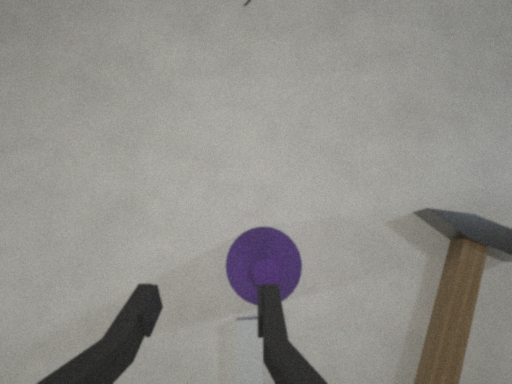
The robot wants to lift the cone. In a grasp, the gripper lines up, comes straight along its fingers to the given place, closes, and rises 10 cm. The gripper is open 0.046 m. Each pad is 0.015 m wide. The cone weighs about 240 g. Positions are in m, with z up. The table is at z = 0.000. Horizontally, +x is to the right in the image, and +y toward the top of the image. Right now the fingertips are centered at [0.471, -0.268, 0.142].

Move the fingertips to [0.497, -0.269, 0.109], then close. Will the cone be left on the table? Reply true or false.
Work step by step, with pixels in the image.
Open fingertips: [225, 289] and [302, 289]
Their height above the table: 0.109 m
Way in: clear.
The fingers overlap it by 0.009 m from their tips.
They meet a corner or a slope.
That's too steep for friction to hold.
Answer: true

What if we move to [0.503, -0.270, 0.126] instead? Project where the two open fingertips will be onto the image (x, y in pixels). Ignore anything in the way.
[231, 296] and [318, 296]

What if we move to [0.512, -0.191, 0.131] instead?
[248, 153] and [326, 153]
